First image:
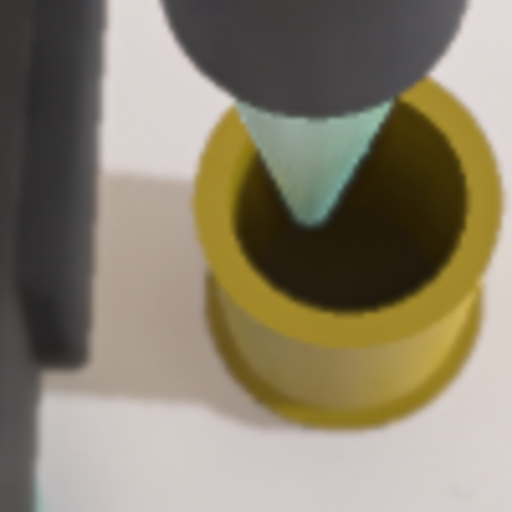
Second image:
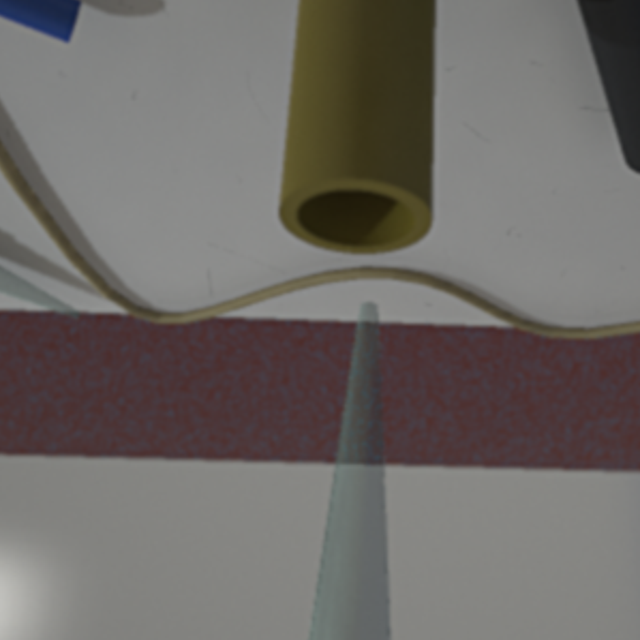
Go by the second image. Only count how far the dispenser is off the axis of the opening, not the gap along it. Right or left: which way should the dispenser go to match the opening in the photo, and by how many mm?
Left, 2.4 mm
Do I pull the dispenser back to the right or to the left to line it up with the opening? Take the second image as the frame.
left
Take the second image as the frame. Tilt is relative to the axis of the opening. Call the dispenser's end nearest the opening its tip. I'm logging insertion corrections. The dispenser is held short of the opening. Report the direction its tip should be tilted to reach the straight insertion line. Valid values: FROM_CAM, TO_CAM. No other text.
FROM_CAM
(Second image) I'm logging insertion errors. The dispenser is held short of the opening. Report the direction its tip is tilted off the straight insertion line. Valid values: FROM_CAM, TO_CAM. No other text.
TO_CAM
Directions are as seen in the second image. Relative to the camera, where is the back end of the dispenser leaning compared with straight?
Away from the camera
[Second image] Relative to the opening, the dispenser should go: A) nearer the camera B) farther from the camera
B
